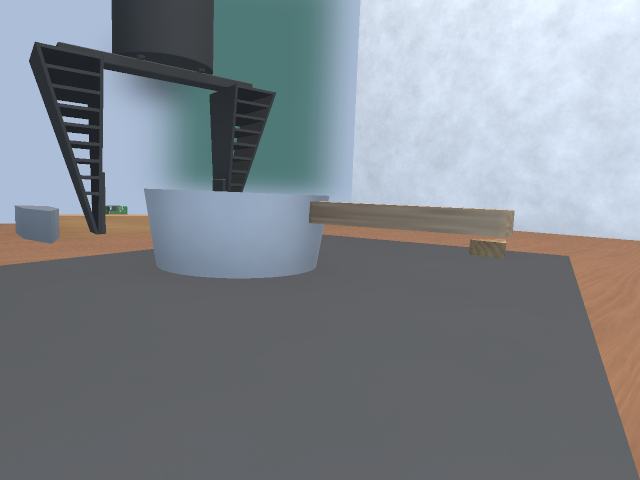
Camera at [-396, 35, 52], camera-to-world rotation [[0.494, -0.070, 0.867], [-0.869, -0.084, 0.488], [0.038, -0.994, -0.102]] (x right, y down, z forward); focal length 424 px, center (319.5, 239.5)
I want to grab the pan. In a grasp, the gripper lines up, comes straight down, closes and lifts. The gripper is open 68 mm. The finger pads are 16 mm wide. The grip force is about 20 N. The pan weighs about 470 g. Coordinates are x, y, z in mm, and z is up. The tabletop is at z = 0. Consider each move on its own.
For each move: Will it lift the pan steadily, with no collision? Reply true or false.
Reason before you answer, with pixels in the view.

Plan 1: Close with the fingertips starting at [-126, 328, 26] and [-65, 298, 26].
Open fingertips: [183, 220] and [253, 220]
Their height above the table: 26 mm
Way in: clear.
Between the pads: nothing. They close 19 mm to the side of it.
Answer: false

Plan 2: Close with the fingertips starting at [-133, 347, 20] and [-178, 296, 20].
Open fingertips: [162, 225] and [159, 232]
Their height above the table: 20 mm
Way in: a finger hits the pan at [154, 189].
Answer: false
